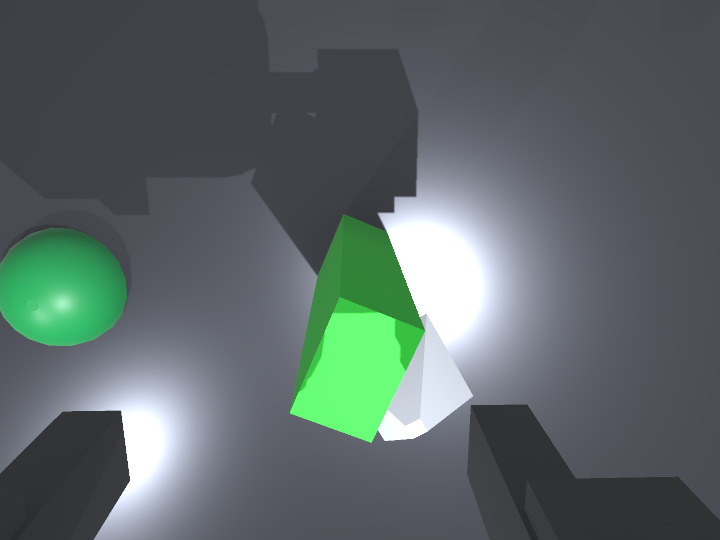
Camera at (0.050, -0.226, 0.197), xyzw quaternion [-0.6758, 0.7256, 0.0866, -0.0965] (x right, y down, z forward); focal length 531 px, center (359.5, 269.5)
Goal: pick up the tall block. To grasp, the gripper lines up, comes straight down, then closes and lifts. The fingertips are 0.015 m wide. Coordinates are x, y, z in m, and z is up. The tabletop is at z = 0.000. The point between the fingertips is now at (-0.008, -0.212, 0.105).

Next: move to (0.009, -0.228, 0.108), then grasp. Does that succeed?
No

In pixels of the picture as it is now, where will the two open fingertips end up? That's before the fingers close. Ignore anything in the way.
(191, 363) and (552, 358)

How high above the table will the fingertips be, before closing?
0.108 m

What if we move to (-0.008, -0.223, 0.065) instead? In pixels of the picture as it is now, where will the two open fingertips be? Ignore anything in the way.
(227, 354) and (473, 350)

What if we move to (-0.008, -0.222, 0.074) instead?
(217, 367) and (477, 364)

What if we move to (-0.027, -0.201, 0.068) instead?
(155, 427) and (398, 423)

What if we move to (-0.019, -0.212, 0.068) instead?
(191, 400) and (438, 396)

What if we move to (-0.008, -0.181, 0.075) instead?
(53, 381) and (318, 377)

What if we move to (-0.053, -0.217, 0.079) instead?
(219, 534) and (467, 529)

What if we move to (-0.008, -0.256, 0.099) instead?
(354, 407) and (669, 403)
